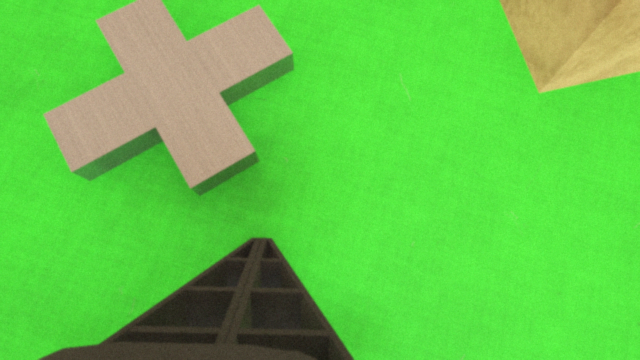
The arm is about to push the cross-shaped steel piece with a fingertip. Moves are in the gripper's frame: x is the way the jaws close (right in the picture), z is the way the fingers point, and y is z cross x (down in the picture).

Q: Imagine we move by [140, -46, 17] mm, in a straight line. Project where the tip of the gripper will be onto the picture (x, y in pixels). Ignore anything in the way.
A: [616, 138]

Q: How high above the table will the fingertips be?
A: 14 mm

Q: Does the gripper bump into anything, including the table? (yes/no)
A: no
